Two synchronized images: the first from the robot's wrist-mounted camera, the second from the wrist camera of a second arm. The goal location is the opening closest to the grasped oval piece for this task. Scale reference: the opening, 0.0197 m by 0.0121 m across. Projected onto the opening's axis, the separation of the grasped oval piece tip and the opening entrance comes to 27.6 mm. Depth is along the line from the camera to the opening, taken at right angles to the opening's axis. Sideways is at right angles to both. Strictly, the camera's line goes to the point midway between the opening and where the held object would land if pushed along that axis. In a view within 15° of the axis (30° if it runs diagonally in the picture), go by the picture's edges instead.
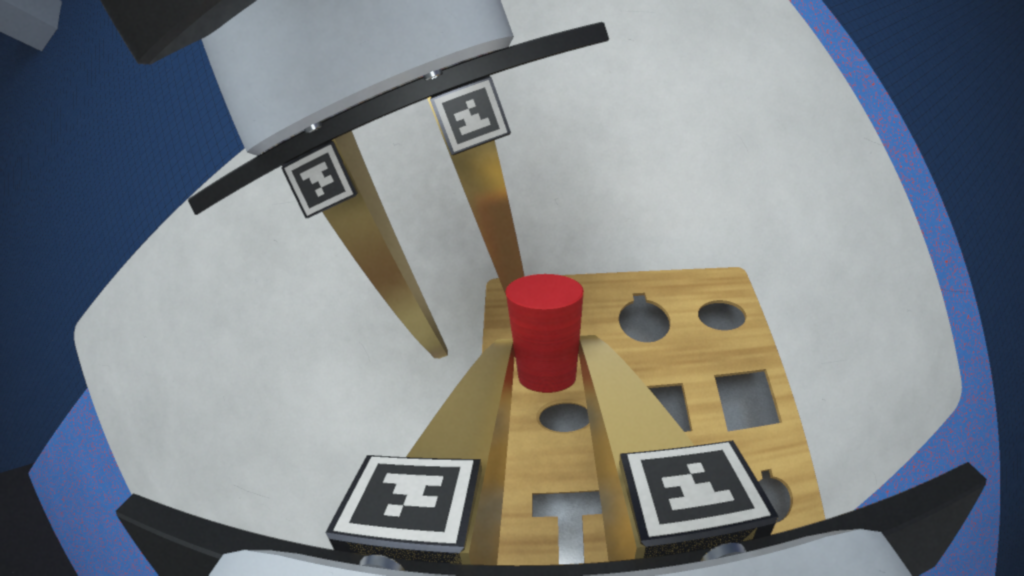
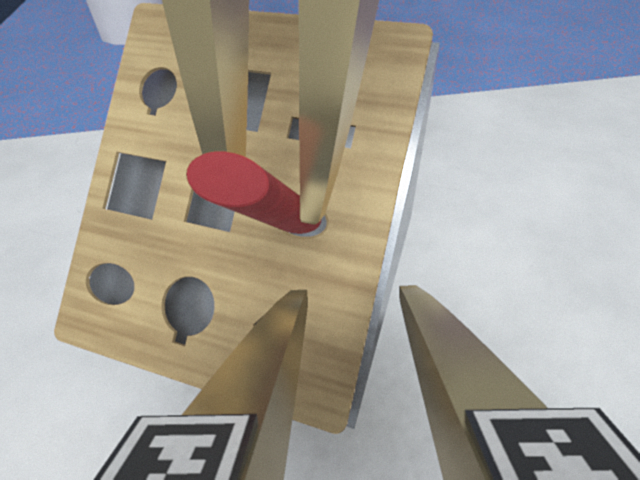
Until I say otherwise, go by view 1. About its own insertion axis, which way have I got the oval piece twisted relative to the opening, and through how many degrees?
Clockwise, through 2.9 degrees.
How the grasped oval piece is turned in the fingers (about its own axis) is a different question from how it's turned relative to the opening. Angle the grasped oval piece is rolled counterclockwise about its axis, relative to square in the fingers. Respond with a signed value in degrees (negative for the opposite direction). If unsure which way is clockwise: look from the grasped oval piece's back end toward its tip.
-2.9
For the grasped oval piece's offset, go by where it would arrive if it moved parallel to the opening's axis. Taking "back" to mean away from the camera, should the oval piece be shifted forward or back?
forward
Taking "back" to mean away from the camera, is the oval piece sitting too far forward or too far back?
too far back
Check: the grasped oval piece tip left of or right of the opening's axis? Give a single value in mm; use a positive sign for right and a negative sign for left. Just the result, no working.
-6.3
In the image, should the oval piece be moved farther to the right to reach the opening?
Yes
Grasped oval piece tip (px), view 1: [547, 378]
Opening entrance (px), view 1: [565, 415]
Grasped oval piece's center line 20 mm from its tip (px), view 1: [546, 344]
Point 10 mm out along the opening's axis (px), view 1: [566, 404]
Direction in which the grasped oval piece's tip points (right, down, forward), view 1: [0.08, 0.64, 0.77]
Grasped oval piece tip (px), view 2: [293, 215]
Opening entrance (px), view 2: [300, 219]
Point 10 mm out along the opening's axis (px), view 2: [292, 215]
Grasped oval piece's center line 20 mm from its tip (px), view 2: [269, 202]
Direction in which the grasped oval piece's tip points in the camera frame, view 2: [0.24, 0.10, 0.97]
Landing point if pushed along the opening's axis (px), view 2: [315, 226]
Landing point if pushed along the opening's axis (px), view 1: [548, 413]
